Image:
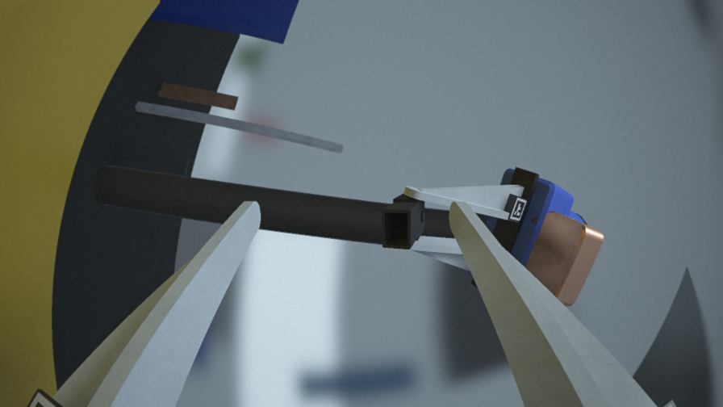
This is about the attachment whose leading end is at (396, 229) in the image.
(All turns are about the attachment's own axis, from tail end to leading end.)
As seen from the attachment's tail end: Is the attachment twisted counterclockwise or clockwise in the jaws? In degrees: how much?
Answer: clockwise, 18.0°
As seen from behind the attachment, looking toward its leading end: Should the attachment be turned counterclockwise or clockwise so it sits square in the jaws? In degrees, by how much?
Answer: counterclockwise, 18.0°
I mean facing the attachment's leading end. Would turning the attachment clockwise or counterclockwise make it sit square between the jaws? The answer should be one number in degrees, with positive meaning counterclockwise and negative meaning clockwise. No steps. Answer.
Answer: -18.0
